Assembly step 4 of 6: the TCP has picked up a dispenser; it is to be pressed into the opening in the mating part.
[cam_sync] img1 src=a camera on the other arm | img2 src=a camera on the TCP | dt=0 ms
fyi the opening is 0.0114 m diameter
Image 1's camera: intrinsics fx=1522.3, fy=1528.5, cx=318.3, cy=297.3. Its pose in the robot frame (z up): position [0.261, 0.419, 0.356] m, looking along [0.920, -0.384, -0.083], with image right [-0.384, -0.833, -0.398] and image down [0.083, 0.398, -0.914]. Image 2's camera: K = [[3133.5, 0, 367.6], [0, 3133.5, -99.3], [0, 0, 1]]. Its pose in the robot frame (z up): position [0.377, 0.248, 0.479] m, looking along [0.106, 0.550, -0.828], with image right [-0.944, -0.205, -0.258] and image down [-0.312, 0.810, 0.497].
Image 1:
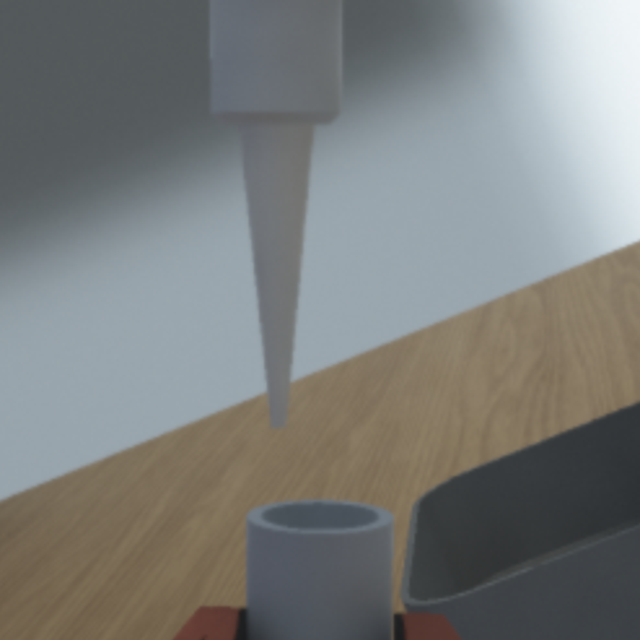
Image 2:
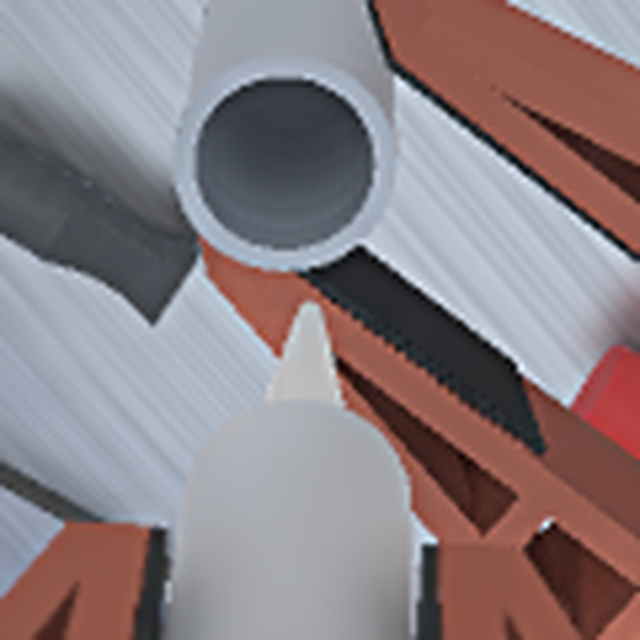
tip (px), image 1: [278, 426]
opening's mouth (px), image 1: [320, 515]
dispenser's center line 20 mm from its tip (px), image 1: [277, 208]
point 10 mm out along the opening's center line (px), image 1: [321, 412]
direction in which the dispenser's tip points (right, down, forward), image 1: [0.00, 1.00, 0.09]
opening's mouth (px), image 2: [284, 163]
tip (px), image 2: [310, 313]
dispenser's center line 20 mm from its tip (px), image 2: [301, 442]
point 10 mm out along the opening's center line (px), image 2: [279, 211]
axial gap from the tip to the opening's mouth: 9.5 mm
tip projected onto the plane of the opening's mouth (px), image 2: [313, 262]
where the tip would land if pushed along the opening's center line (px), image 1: [277, 529]
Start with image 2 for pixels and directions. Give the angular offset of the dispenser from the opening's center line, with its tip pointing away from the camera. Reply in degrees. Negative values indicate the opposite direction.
-1
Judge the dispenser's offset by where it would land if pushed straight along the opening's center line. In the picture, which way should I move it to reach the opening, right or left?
left
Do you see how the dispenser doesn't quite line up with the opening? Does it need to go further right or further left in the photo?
It needs to go further left.
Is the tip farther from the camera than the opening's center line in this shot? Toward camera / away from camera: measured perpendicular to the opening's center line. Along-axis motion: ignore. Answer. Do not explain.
yes
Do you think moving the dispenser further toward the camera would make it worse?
No
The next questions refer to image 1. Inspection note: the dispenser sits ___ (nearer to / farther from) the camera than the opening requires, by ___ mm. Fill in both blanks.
Nearer to, 5.5 mm
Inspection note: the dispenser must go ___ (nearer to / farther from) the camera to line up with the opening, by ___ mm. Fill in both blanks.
Farther from, 5.5 mm
